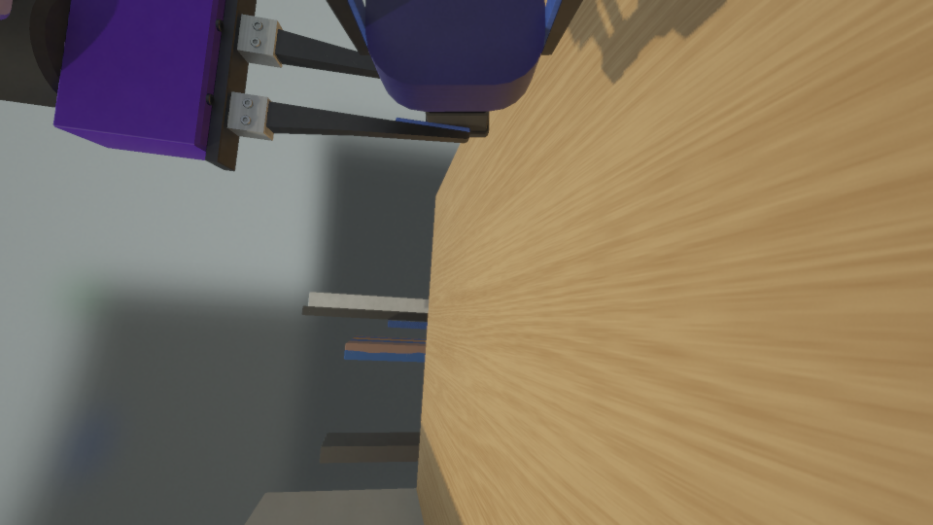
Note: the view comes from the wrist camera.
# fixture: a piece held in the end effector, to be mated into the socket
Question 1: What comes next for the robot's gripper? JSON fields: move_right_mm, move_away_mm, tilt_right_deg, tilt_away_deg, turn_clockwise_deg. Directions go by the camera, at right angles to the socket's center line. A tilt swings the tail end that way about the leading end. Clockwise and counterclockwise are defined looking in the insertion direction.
{"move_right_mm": 0.0, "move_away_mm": 0.0, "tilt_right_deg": 0, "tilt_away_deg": 1, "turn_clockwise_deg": 0}
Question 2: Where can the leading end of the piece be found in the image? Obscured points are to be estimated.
(457, 98)
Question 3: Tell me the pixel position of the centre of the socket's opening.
(457, 98)
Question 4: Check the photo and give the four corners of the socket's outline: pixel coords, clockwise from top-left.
(427, 83), (486, 83), (486, 113), (427, 113)
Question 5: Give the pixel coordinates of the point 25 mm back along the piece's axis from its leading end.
(456, 72)
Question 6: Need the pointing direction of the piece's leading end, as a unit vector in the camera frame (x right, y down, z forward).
[-0.01, 0.01, 1.00]
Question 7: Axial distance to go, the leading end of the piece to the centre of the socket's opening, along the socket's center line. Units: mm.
0 mm
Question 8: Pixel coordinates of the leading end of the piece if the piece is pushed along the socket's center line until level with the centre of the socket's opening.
(457, 98)
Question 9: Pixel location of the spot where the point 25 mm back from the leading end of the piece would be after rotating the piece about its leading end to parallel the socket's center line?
(456, 72)
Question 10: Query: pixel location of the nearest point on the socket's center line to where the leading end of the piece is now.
(457, 98)
